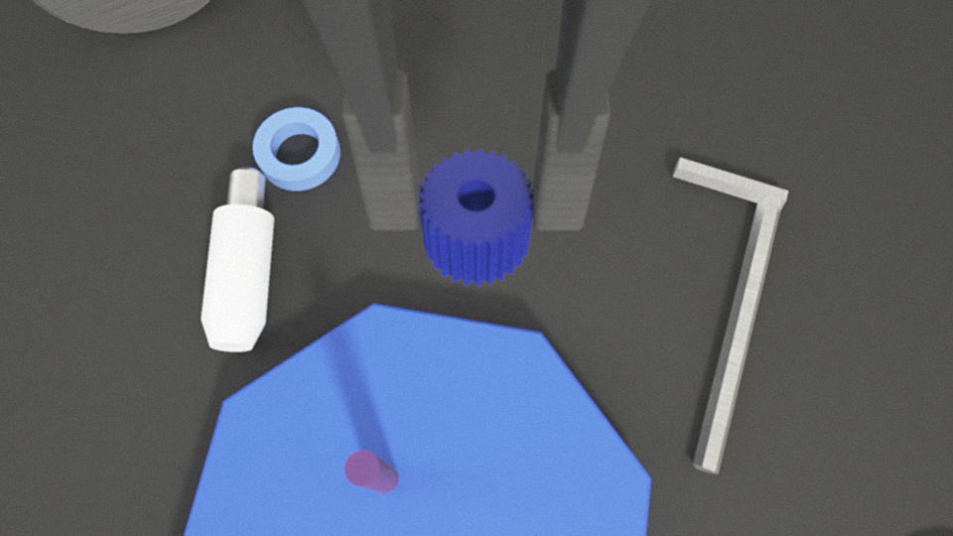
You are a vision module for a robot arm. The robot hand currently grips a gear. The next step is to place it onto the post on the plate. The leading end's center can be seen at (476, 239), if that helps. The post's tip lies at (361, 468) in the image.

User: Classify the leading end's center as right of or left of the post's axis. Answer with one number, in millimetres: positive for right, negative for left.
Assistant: 22
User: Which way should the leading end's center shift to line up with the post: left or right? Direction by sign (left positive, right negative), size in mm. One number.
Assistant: 22
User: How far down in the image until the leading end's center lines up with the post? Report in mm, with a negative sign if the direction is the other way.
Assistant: 47
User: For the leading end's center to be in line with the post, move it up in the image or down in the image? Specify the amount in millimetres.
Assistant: down, 47 mm
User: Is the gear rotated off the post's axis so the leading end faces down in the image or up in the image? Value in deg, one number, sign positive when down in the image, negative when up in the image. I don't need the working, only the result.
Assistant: 9
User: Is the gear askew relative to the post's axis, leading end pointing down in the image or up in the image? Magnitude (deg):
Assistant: down, 9 deg
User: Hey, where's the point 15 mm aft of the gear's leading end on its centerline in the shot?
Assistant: (476, 199)
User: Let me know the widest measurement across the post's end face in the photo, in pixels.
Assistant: 37 px
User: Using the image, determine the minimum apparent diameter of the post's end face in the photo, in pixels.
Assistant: 34 px
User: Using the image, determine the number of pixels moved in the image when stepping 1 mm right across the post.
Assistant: 5.1
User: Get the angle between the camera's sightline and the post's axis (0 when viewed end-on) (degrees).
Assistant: 10 deg
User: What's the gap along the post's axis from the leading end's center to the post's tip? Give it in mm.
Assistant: Hard to tell when looking along the axis: probably 0 to 15 mm. A look from the side would settle it.
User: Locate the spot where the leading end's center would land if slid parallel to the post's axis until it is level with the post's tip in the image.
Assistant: (476, 244)
